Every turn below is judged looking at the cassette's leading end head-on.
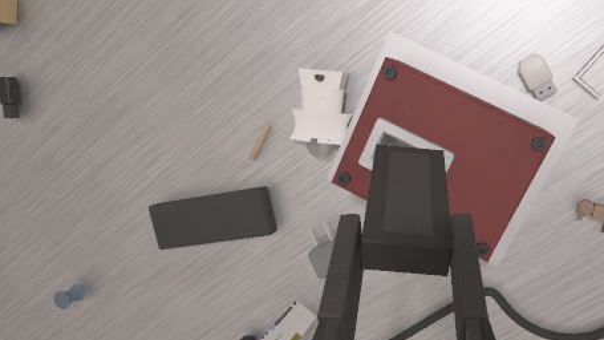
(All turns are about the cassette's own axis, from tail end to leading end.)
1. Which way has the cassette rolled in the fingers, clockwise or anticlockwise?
anticlockwise
